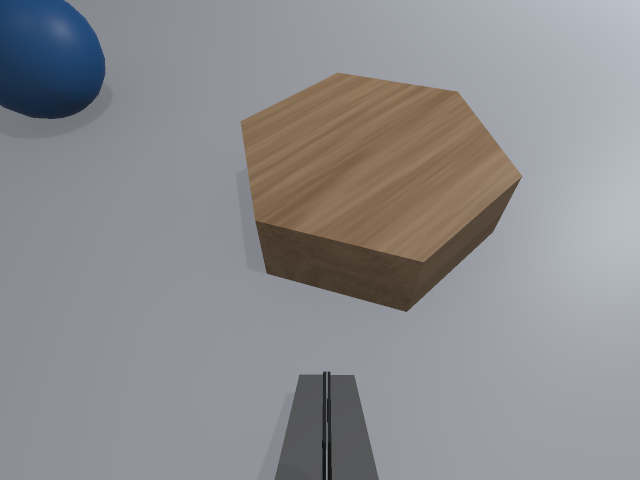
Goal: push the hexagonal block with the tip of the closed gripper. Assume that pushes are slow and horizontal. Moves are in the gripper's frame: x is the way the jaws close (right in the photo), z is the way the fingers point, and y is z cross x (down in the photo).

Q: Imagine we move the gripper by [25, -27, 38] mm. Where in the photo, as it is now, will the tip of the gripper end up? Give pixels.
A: [415, 226]

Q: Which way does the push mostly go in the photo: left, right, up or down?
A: up

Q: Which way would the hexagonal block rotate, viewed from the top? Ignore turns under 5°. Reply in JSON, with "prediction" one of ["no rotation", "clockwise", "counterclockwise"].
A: {"prediction": "counterclockwise"}

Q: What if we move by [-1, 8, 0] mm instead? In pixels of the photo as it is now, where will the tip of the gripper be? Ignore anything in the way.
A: [324, 423]
